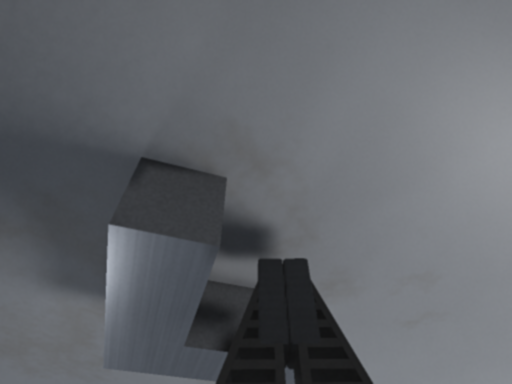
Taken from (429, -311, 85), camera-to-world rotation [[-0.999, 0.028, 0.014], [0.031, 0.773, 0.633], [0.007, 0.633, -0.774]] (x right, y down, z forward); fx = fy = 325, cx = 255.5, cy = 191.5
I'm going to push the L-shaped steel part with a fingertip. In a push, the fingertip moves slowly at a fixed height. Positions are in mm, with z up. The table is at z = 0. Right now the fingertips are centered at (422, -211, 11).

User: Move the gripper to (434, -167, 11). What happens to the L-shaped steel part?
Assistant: It slides, and turns clockwise by about 30° (seen from above).

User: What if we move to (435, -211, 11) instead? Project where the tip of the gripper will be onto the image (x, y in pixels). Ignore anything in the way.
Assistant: (246, 274)

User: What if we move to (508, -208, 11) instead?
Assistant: (56, 284)
